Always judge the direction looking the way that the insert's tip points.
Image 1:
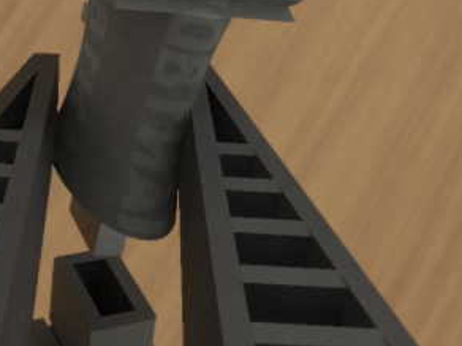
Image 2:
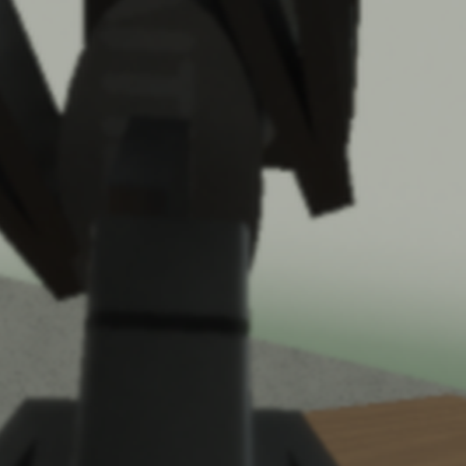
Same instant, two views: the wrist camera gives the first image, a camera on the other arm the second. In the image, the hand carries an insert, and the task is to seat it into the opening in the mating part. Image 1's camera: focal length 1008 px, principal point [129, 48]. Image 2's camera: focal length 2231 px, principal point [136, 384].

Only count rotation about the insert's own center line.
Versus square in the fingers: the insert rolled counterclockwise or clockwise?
Counterclockwise
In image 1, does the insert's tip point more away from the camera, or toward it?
Away
